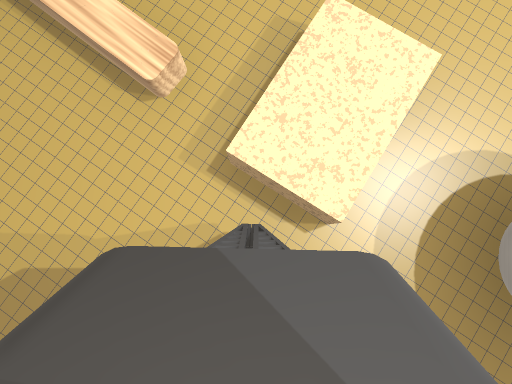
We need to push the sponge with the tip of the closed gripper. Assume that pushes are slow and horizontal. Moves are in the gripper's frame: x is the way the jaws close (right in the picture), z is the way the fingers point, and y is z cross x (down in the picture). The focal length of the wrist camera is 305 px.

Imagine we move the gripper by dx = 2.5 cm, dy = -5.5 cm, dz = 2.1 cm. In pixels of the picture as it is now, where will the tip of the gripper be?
[299, 129]

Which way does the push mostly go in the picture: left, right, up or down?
up

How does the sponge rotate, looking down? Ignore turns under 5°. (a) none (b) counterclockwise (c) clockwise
c

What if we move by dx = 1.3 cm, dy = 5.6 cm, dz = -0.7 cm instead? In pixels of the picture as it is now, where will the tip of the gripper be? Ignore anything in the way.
[273, 342]

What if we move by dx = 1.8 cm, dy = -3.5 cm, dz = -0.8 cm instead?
[290, 175]

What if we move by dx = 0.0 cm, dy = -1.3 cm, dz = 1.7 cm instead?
[252, 204]

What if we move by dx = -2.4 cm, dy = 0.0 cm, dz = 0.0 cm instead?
[204, 237]
